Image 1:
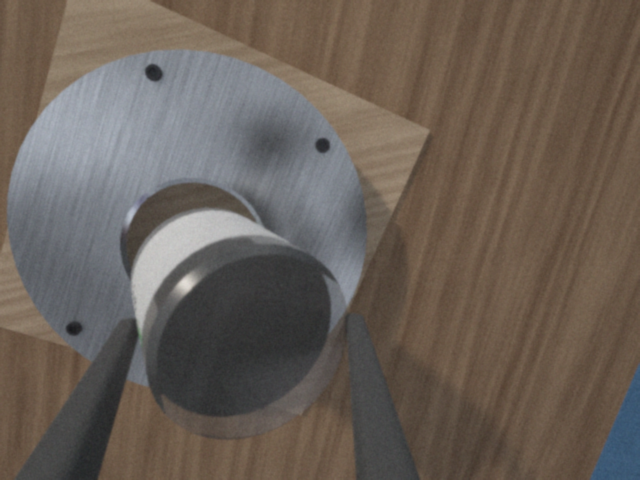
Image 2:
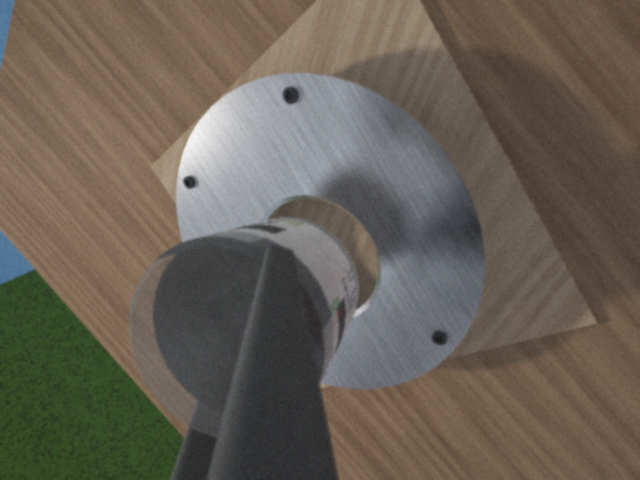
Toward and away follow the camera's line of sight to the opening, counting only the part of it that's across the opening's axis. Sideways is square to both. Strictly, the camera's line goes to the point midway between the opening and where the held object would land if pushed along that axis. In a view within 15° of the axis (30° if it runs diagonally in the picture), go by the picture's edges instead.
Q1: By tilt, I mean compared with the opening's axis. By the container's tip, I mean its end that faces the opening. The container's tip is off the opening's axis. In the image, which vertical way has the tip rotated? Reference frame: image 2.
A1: Down
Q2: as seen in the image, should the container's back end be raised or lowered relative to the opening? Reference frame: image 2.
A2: it should be lowered.
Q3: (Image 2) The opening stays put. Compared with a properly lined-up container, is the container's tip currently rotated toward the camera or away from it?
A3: The tip is rotated 21° away from the camera.
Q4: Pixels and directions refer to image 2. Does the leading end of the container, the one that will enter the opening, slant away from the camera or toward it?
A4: away
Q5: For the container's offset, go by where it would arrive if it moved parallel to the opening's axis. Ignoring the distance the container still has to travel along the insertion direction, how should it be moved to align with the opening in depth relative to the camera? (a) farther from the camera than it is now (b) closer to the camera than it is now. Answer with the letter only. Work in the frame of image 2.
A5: a
